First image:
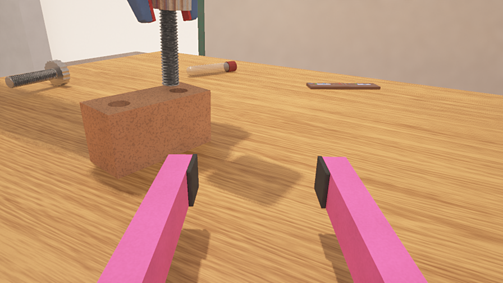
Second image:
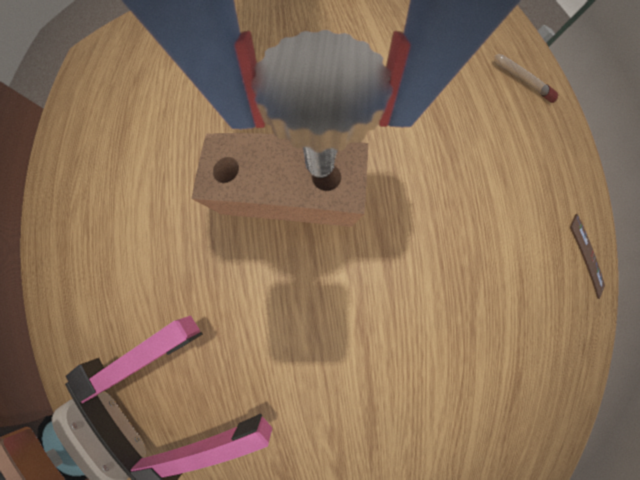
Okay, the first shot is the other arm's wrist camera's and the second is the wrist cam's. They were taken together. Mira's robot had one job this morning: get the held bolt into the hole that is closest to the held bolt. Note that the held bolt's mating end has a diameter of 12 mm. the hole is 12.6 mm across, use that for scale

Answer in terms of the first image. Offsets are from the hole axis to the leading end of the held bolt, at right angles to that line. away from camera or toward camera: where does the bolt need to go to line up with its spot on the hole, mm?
toward camera, 1.2 mm

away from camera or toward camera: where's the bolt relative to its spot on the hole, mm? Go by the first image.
away from camera, 1.2 mm

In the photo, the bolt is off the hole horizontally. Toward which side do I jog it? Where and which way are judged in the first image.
The right side

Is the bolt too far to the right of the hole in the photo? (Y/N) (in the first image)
N

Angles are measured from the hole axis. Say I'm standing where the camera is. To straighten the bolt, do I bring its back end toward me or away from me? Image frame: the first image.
Away

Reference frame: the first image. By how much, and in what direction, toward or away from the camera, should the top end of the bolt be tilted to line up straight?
2° away from the camera
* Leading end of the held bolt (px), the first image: (170, 84)
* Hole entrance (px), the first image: (178, 90)
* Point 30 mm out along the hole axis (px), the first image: (176, 45)
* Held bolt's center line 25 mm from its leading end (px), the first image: (169, 47)
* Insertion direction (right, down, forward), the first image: [-0.05, 0.91, 0.41]
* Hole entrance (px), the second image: (326, 177)
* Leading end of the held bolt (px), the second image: (319, 163)
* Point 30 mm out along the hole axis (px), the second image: (330, 145)
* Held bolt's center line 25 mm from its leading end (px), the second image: (320, 138)
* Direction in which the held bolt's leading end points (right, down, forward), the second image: [-0.01, 0.04, 1.00]
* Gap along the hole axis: 4.0 mm
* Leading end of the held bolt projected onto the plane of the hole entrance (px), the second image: (319, 167)
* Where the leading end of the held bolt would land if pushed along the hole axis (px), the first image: (171, 90)

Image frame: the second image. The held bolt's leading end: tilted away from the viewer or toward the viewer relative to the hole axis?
Away

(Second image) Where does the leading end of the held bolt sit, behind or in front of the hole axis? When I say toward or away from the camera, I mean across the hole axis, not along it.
Behind

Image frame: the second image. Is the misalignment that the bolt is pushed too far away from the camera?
Yes
